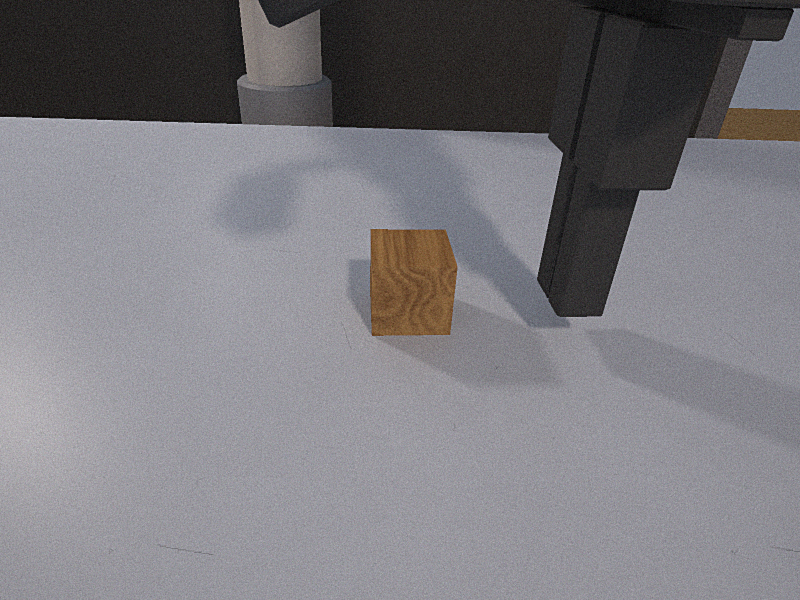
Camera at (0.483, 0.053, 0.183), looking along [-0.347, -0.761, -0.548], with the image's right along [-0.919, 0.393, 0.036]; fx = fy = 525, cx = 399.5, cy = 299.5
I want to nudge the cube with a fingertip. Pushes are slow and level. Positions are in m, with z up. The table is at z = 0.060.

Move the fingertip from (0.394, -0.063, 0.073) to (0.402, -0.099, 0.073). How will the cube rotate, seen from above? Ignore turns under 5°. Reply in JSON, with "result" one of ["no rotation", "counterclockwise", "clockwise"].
{"result": "counterclockwise"}
